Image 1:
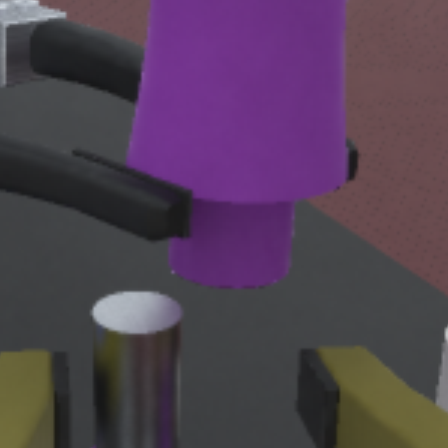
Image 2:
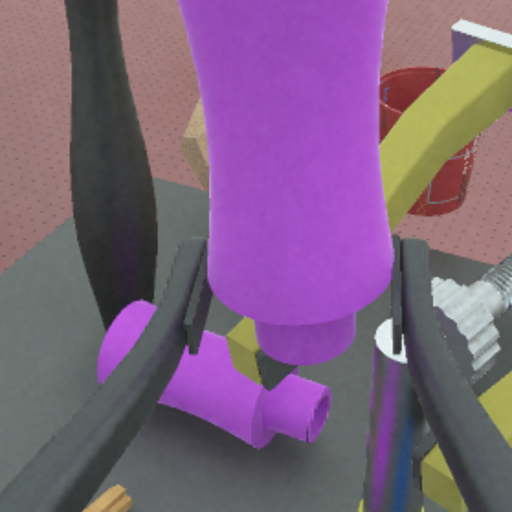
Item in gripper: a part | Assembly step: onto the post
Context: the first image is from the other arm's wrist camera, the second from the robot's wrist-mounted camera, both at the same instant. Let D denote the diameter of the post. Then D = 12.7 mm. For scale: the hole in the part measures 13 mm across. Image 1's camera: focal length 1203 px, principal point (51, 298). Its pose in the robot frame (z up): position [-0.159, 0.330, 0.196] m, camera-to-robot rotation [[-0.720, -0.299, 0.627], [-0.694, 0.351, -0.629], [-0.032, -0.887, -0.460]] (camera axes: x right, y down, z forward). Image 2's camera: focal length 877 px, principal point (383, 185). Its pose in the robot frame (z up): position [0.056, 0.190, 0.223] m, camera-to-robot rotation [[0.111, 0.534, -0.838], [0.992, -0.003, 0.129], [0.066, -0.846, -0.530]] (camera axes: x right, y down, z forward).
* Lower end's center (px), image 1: (228, 265)
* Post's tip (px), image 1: (137, 311)
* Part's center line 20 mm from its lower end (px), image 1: (237, 136)
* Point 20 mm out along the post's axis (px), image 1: (137, 179)
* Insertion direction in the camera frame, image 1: [0.03, 0.89, 0.46]
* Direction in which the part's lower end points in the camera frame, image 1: [-0.01, 0.91, 0.41]
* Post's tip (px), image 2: (410, 338)
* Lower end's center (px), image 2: (306, 330)
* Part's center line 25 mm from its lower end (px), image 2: (298, 216)
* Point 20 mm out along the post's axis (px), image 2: (420, 249)
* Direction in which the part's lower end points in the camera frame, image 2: [0.00, 0.84, 0.55]
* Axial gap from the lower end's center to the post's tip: 0.9 mm
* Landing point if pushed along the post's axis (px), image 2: (306, 334)
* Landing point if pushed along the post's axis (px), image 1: (227, 271)
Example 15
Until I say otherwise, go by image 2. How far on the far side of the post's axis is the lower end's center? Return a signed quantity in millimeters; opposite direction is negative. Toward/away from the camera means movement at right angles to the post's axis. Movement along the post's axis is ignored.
-0.6
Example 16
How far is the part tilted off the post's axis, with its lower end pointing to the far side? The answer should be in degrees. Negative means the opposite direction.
+1
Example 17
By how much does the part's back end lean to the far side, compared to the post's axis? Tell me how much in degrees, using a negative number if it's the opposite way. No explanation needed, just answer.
-1
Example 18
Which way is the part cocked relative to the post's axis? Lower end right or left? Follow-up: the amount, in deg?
4 deg right
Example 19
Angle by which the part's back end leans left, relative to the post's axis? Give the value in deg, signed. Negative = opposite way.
+4
